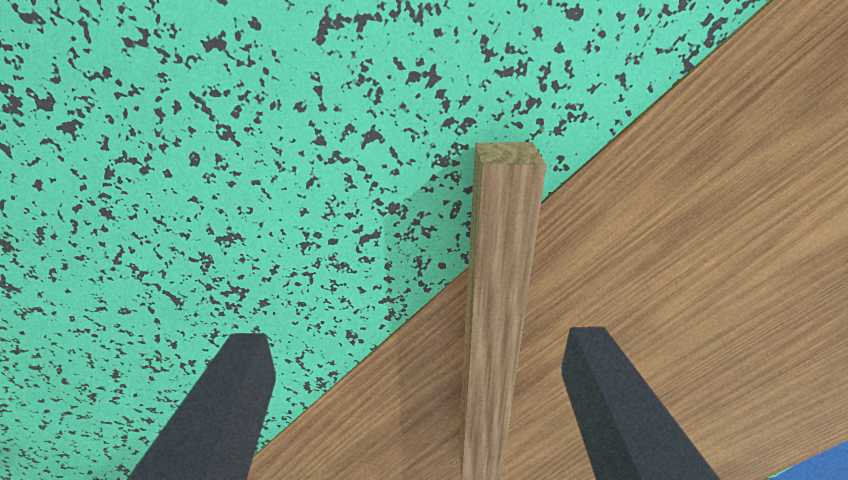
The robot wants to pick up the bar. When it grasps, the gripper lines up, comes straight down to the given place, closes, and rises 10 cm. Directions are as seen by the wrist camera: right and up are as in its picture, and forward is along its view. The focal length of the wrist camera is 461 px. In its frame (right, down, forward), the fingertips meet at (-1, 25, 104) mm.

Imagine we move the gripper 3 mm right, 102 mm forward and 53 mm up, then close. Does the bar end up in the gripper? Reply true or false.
false

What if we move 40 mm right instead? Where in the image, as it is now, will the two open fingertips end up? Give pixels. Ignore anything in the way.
(450, 354) and (743, 348)

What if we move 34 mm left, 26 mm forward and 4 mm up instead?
(180, 315) and (416, 311)

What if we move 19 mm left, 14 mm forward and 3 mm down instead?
(214, 350) and (473, 346)

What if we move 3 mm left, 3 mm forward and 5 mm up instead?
(262, 328) and (547, 323)

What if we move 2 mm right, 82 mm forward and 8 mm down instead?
(343, 323) and (506, 320)

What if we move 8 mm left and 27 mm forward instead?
(274, 330) and (508, 326)

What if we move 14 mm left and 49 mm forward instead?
(277, 317) and (476, 313)

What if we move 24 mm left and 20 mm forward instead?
(207, 335) and (453, 330)
